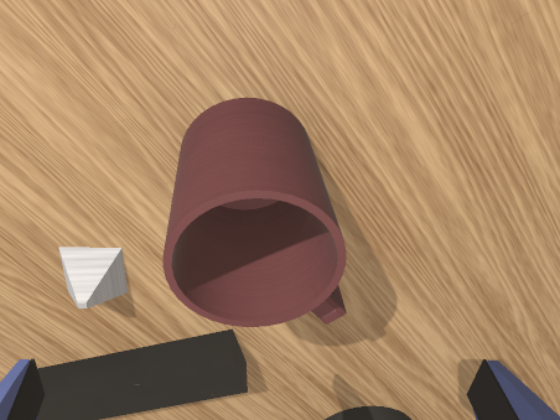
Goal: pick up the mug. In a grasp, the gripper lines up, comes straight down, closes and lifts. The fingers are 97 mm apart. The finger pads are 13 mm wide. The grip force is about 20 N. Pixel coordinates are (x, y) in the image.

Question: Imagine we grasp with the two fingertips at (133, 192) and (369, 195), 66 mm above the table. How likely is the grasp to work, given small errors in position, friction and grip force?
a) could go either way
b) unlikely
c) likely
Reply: c
